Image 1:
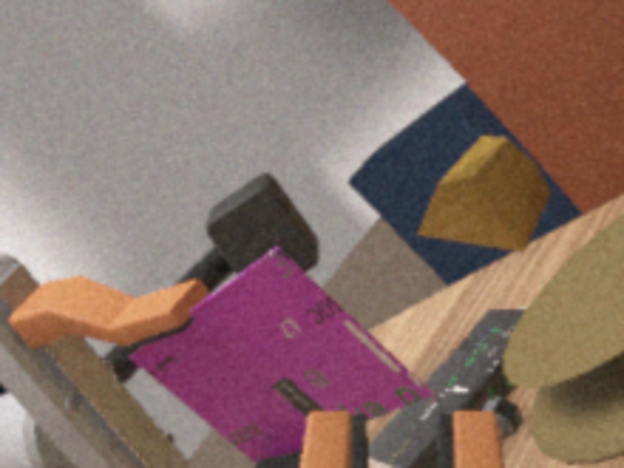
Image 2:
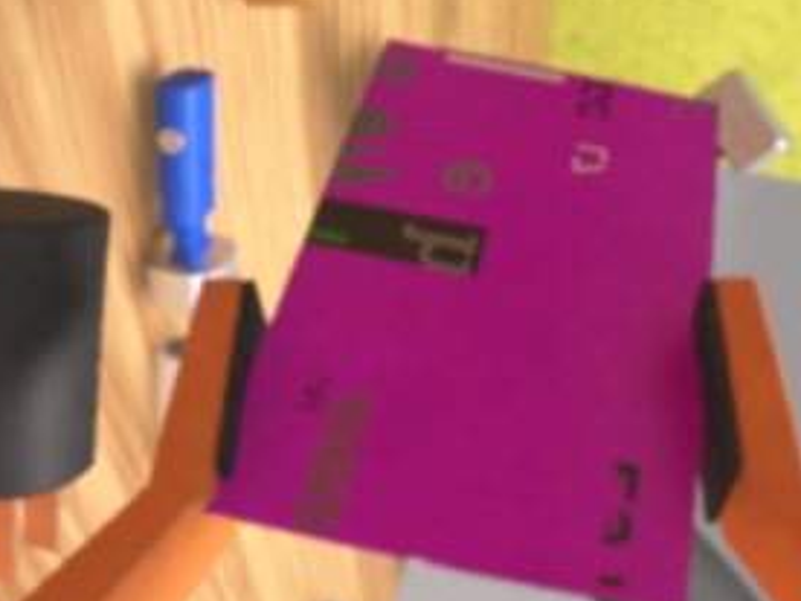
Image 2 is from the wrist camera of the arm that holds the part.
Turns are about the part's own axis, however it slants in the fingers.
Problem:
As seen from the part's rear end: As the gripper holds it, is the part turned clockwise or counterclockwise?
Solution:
Clockwise

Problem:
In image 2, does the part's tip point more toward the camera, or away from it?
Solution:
Away

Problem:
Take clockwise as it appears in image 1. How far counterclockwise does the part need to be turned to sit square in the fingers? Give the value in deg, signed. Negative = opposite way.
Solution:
-5
